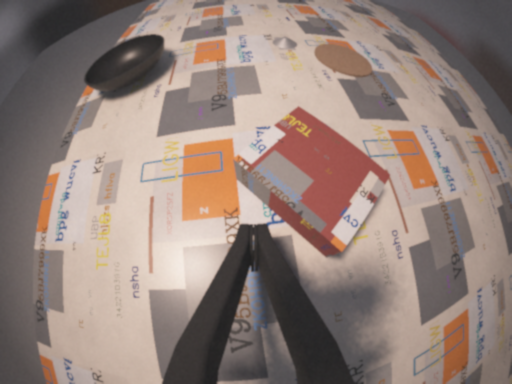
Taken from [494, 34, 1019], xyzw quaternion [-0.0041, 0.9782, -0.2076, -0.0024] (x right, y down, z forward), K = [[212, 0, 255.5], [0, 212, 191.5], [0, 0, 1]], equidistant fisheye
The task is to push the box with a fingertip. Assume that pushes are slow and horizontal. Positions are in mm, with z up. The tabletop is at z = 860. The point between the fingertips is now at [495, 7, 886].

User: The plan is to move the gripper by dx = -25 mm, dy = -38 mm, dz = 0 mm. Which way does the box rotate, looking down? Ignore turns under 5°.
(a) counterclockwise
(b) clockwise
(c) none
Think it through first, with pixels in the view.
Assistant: The push goes from [253, 237] to [289, 183].
In the view, it goes mostly up.
The center of mass is at [314, 176]. Projected to the push's height, it's at [317, 169].
The push's line passes left of the center of mass.
Pushing up, left of the center of mass, turns it clockwise.
Answer: b

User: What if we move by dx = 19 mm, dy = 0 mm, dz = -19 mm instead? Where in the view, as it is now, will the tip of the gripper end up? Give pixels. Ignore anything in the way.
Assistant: [227, 242]

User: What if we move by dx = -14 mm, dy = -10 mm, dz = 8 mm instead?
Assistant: [275, 218]

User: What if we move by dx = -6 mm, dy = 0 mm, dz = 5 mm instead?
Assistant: [263, 235]
